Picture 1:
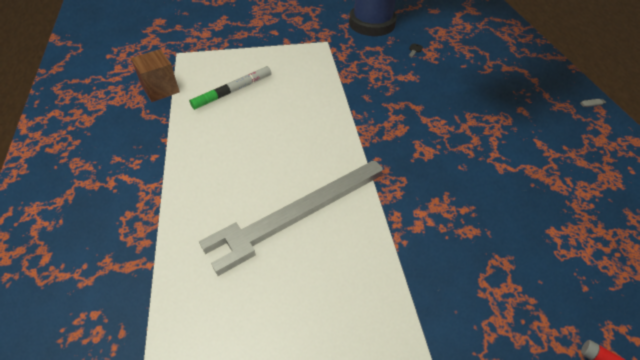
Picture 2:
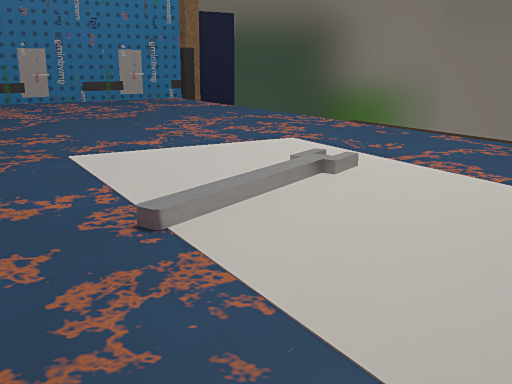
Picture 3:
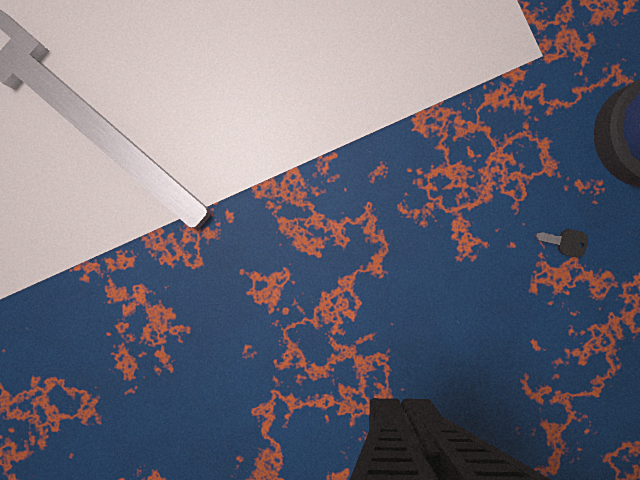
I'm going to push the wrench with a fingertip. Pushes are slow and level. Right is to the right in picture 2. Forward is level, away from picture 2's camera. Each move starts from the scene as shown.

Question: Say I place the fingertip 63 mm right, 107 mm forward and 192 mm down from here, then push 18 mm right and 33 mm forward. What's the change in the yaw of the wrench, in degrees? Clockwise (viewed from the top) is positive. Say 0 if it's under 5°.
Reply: 0

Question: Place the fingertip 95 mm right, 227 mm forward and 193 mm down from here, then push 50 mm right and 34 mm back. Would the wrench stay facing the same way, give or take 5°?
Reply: No.

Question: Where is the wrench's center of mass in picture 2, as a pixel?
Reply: (272, 177)

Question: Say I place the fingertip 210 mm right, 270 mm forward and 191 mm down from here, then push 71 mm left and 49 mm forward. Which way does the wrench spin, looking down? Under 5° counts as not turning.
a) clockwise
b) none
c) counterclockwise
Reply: c

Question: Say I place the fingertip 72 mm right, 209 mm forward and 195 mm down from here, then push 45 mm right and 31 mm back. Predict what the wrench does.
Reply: It slides, and turns counterclockwise by about 20° (seen from above).
